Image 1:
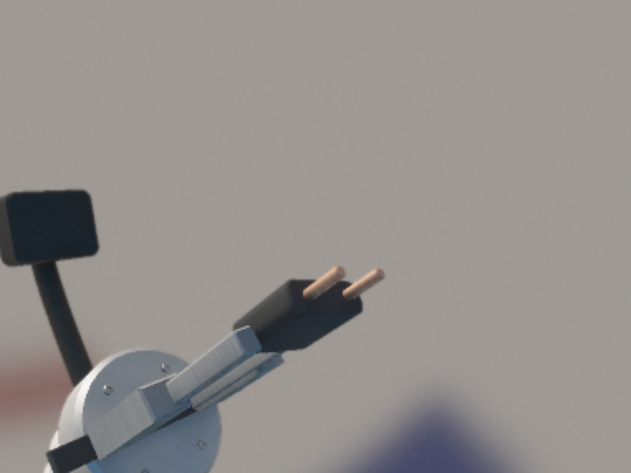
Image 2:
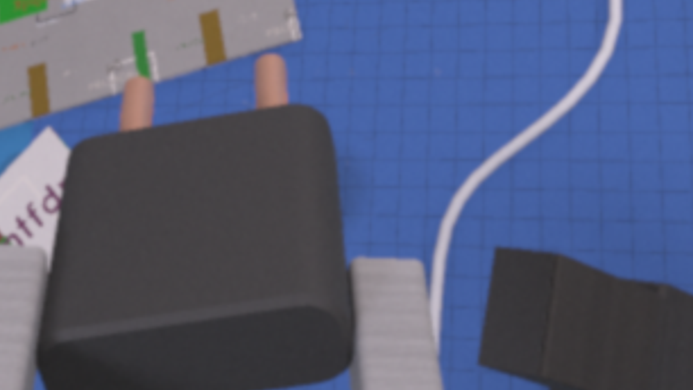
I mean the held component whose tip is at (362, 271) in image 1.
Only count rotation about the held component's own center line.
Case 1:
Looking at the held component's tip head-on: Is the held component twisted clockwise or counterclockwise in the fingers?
Clockwise
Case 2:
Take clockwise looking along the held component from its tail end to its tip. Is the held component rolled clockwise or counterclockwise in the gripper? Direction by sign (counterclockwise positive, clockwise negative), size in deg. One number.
14
